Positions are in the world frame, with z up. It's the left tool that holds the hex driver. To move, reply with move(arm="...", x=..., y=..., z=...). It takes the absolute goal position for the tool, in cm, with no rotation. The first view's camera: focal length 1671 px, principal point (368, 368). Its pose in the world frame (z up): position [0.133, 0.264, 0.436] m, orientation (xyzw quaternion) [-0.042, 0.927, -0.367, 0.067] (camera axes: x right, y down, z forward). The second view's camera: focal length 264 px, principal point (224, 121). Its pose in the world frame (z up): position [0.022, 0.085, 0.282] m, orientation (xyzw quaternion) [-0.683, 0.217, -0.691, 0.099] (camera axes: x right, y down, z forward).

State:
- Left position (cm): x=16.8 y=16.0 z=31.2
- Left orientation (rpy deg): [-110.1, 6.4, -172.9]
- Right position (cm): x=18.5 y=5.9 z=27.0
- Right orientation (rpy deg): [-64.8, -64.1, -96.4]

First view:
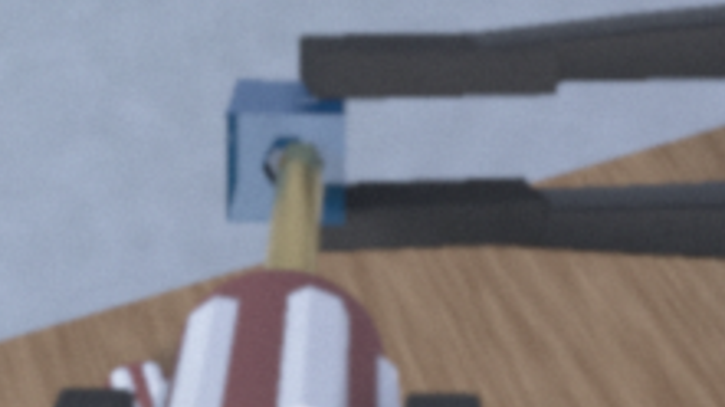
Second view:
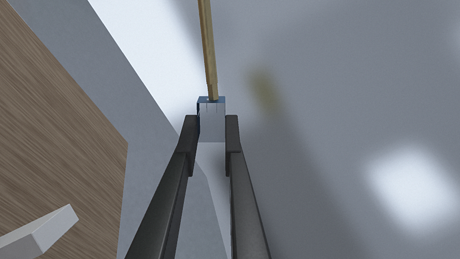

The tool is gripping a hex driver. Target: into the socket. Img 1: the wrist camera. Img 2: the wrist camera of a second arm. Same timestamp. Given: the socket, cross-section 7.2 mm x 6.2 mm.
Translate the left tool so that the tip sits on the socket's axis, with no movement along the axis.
move(arm="left", x=17.0, y=16.1, z=31.1)
